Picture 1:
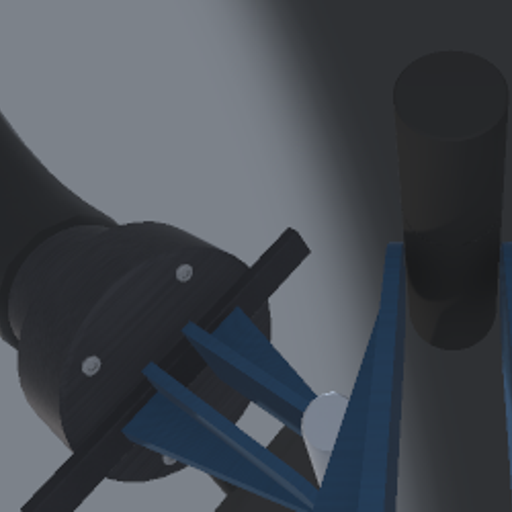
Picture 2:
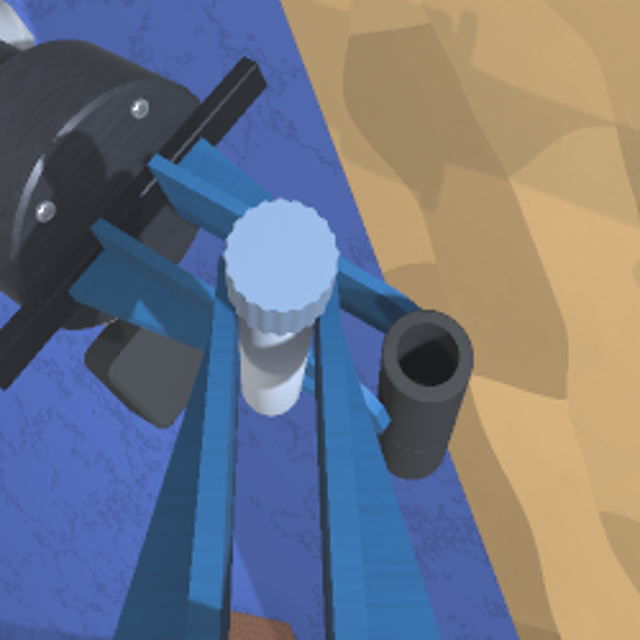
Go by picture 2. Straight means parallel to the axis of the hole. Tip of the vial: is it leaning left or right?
Left.
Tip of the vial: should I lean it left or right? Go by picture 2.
Right.
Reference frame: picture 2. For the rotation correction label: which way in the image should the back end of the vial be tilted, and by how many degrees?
Left, 4°
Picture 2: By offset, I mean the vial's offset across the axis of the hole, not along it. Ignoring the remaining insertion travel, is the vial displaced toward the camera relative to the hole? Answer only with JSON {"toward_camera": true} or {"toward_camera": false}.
{"toward_camera": true}
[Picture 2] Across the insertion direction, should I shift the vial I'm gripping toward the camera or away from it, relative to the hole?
I should shift it away from the camera.
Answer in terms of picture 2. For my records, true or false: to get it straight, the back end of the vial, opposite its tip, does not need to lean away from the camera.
False
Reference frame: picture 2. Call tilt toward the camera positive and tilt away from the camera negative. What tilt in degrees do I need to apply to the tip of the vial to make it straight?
+5°
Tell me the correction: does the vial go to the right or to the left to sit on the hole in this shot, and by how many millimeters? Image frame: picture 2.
To the right, 29 millimeters
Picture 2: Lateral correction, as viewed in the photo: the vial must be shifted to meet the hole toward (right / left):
Right
